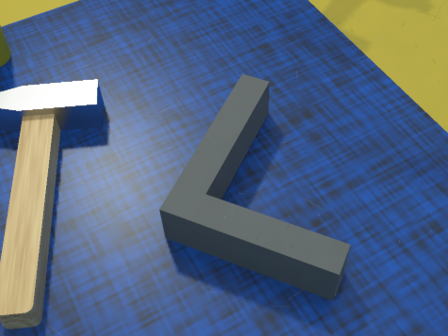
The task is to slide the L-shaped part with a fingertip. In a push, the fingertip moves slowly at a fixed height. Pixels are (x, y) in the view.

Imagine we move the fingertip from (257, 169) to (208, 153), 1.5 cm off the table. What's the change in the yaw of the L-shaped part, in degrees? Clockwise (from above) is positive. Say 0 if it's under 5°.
-13
